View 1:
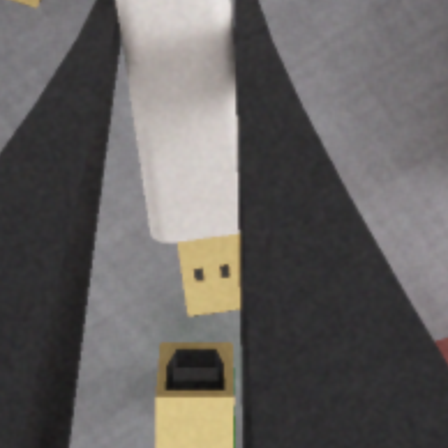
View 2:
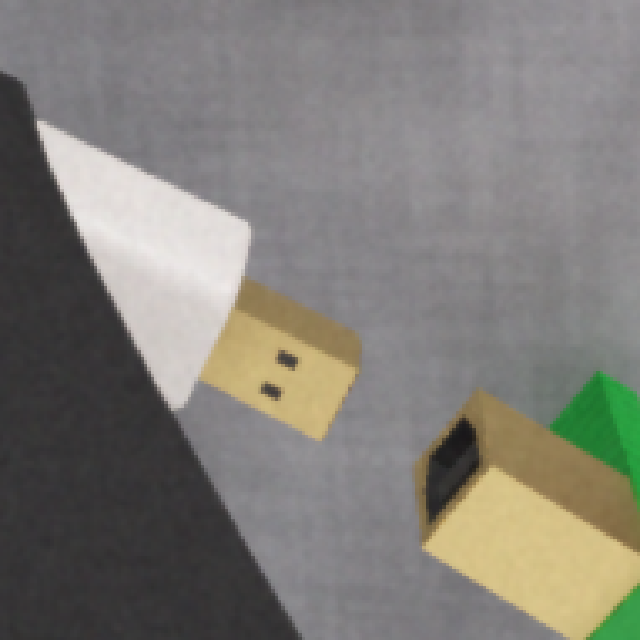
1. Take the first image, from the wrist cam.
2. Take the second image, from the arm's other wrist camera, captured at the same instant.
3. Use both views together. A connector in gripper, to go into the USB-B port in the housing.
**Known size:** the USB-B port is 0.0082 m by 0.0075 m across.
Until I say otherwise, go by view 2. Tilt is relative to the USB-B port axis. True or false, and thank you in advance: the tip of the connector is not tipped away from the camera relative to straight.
True
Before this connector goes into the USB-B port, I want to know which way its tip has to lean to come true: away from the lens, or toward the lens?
Away from the lens
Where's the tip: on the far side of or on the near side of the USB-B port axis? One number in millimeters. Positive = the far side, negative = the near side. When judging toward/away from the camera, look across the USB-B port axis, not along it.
-3.5
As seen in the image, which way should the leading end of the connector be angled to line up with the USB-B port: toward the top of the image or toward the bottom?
bottom
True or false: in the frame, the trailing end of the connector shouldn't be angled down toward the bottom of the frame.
True
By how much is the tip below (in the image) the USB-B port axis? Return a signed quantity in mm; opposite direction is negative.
-1.5
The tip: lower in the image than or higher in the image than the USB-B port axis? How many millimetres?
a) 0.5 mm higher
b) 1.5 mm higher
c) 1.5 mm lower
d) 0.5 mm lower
b
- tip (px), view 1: (218, 296)
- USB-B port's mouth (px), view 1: (195, 368)
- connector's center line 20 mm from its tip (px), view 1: (197, 156)
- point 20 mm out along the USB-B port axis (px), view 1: (195, 239)
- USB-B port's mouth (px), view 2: (450, 465)
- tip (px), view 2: (343, 381)
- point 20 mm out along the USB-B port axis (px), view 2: (255, 347)
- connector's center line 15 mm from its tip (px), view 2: (186, 301)
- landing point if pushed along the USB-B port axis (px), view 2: (473, 459)
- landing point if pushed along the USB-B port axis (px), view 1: (217, 380)
